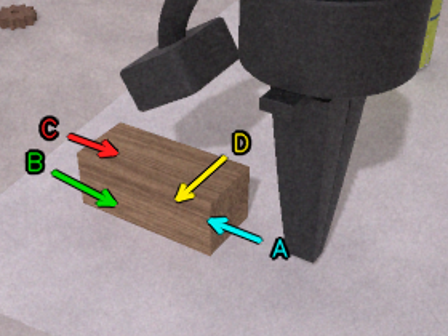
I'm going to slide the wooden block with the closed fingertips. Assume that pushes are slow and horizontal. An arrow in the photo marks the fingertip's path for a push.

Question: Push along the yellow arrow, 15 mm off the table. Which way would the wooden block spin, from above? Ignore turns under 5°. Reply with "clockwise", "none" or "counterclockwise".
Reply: clockwise
